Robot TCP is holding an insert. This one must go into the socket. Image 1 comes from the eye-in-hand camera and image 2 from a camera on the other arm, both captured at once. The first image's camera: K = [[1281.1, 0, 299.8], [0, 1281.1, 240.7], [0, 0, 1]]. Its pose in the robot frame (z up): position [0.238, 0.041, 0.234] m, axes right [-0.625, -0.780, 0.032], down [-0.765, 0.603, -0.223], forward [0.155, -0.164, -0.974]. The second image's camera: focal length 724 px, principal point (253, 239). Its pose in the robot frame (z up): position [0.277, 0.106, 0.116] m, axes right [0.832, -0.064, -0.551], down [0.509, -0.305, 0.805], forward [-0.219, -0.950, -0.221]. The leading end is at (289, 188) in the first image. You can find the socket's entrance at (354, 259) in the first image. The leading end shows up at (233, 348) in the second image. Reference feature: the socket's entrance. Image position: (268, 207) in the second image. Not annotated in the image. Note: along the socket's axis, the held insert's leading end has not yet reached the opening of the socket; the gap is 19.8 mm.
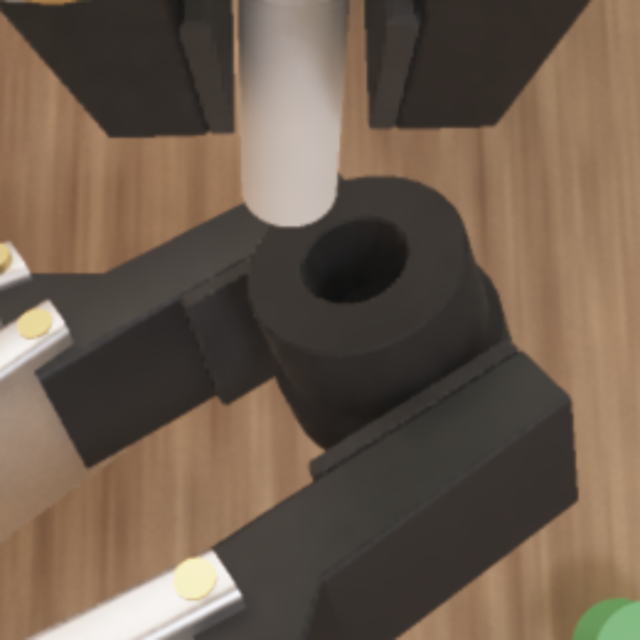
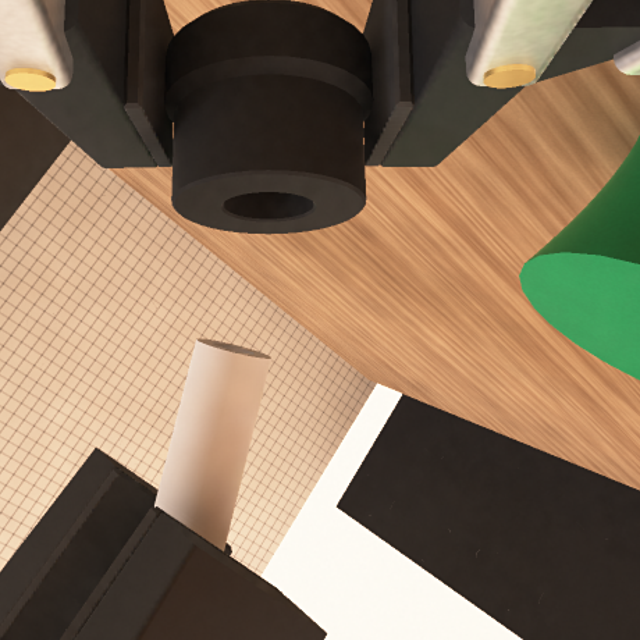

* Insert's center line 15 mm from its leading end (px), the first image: (291, 88)
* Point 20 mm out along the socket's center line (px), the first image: (305, 140)
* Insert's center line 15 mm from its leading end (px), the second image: (204, 468)
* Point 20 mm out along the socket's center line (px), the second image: (268, 354)
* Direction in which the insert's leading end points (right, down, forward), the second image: [0.24, -0.97, 0.05]
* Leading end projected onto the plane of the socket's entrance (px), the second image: (235, 196)
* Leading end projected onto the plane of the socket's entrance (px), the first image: (340, 303)

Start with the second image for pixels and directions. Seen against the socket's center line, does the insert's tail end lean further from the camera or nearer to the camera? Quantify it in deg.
Further, 13 degrees

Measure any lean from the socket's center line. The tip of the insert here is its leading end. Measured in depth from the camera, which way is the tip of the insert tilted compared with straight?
Toward the camera

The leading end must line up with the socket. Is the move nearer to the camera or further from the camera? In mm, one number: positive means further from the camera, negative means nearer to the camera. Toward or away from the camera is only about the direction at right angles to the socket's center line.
4.7

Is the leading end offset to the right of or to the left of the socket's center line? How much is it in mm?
Left, 4.4 mm

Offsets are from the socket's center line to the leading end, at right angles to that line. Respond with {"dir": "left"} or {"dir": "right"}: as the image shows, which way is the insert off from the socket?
{"dir": "left"}

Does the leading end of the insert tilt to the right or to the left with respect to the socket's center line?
Right

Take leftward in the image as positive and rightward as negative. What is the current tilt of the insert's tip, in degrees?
-14°
